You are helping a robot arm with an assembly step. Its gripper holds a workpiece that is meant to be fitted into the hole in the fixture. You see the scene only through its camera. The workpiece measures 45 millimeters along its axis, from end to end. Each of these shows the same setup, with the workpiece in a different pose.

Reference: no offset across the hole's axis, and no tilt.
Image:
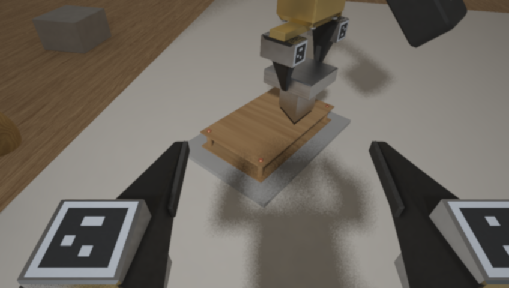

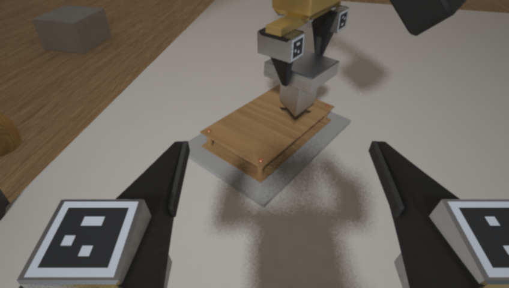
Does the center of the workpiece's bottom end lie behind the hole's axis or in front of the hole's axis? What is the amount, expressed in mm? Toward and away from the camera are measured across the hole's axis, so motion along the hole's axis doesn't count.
0.0 mm
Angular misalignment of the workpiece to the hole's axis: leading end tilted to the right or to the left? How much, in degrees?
0.0 deg
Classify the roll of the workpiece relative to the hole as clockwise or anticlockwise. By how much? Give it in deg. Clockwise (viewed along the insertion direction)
0.0 deg
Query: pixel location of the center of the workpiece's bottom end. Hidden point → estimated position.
[296, 105]

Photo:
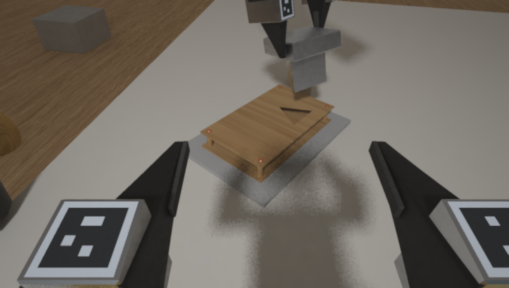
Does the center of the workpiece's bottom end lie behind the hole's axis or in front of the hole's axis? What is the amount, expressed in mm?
Behind, 4.5 mm
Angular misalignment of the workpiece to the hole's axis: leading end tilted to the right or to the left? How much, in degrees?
Right, 13.0 deg
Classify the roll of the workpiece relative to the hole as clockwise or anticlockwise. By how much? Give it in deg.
Clockwise, 22.9 deg
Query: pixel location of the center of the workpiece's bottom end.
[304, 84]

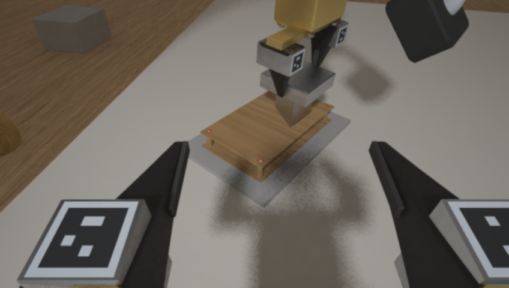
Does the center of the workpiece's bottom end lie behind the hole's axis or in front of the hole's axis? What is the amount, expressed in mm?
In front, 5.3 mm
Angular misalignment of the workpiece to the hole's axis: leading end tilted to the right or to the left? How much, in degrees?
Left, 1.7 deg
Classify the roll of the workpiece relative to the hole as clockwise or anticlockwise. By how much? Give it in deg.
0.0 deg
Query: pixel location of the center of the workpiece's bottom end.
[291, 114]

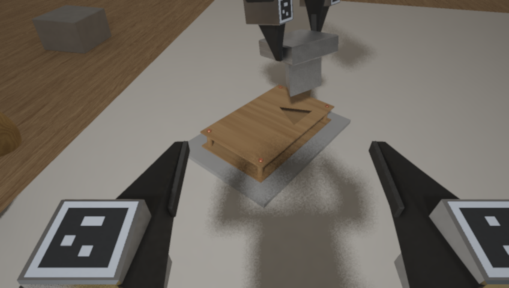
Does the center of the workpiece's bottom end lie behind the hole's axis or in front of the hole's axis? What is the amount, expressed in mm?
In front, 2.3 mm
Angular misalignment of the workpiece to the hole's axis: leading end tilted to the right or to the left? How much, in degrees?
Right, 9.9 deg
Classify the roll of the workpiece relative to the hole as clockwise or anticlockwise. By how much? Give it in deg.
Clockwise, 19.4 deg
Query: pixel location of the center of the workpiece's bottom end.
[299, 88]

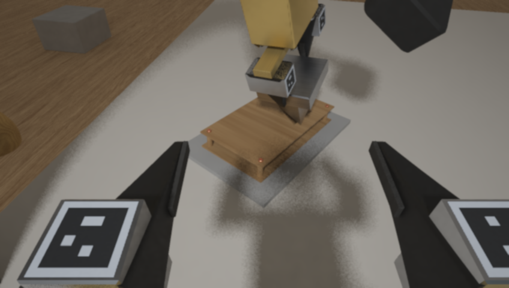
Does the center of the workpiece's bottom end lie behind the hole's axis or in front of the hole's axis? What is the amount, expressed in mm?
In front, 2.1 mm
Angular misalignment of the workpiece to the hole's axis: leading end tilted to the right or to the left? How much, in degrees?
Right, 11.3 deg
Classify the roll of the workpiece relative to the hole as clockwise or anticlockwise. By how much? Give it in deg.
Anticlockwise, 12.2 deg
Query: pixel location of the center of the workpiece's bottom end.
[297, 109]

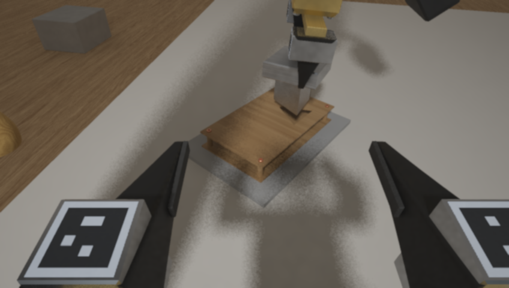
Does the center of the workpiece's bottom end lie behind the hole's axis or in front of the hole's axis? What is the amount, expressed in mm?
In front, 3.0 mm
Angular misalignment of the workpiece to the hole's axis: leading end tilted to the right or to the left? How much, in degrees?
Left, 0.2 deg
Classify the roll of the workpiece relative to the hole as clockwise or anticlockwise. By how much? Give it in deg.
Anticlockwise, 12.6 deg
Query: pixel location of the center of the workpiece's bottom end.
[293, 104]

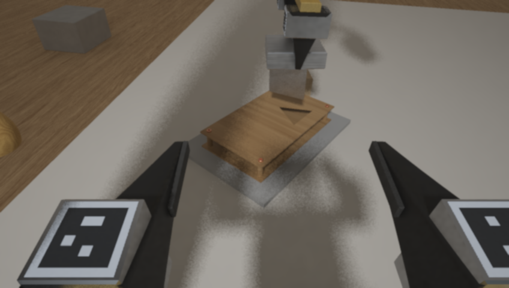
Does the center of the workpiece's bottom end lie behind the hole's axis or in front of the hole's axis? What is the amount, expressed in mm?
Behind, 1.8 mm
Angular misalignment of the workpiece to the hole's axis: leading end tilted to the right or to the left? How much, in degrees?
Right, 2.8 deg
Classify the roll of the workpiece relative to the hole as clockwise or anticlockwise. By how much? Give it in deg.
Anticlockwise, 39.5 deg
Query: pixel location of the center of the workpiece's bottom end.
[290, 90]
